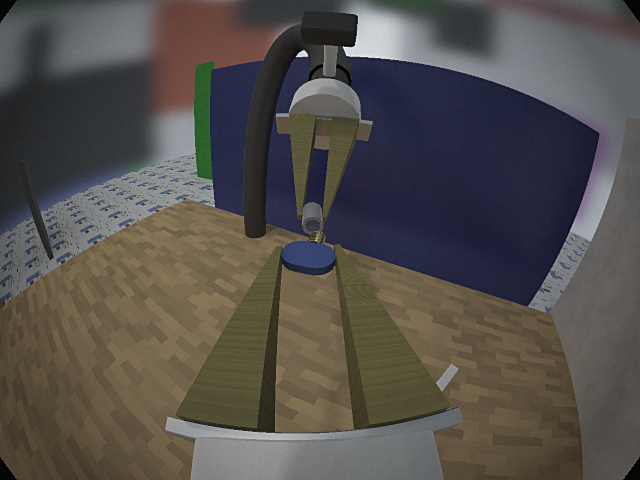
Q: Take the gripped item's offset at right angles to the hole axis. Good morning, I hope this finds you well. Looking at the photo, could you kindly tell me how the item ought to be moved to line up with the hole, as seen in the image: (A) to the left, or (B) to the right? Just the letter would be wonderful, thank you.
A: A
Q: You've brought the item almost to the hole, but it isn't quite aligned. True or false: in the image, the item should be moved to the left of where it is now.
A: True
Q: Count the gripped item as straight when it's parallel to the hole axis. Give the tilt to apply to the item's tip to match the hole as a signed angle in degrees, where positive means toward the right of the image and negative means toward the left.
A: -19°
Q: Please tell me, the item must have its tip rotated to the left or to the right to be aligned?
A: To the left.
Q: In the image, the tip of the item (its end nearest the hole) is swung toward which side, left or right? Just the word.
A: right
